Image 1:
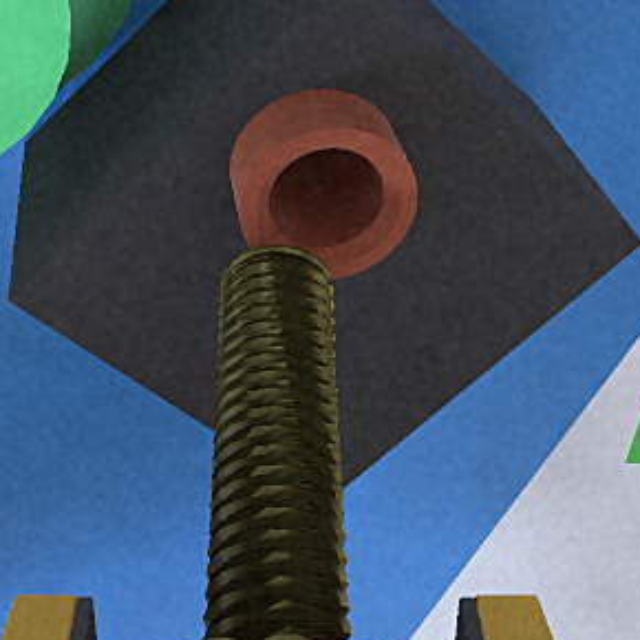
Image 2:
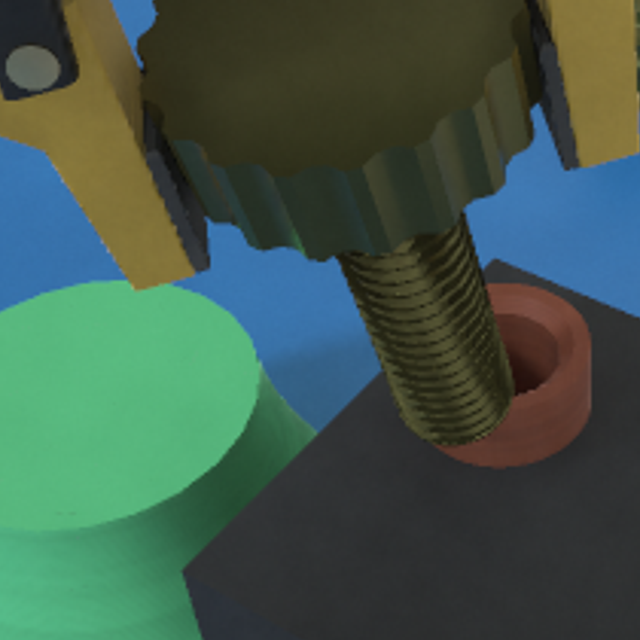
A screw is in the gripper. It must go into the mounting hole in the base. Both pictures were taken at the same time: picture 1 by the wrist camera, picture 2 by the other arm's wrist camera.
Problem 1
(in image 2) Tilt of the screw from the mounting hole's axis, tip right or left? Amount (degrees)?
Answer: right, 7 degrees

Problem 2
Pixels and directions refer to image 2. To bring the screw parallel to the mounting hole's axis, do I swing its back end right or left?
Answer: right

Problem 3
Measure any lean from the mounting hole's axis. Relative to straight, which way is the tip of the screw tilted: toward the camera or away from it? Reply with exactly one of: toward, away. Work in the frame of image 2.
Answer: away

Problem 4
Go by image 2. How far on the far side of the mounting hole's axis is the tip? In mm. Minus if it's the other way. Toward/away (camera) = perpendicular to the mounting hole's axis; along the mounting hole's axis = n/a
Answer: -11.3

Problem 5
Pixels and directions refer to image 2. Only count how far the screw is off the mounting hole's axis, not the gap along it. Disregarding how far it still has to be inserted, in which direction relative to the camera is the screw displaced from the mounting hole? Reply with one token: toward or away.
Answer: toward
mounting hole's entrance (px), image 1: (329, 207)
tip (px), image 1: (276, 280)
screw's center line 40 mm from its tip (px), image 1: (276, 554)
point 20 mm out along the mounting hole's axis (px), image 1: (361, 298)
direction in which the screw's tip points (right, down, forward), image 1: [0.01, -0.59, 0.80]
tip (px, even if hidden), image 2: (457, 397)
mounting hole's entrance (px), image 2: (499, 344)
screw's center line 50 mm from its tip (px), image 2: (374, 157)
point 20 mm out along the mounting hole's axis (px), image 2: (492, 235)
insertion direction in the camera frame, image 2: [0.03, 0.73, 0.68]
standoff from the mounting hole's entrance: 1.8 mm
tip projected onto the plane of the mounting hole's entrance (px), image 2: (458, 406)
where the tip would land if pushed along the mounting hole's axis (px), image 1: (274, 272)
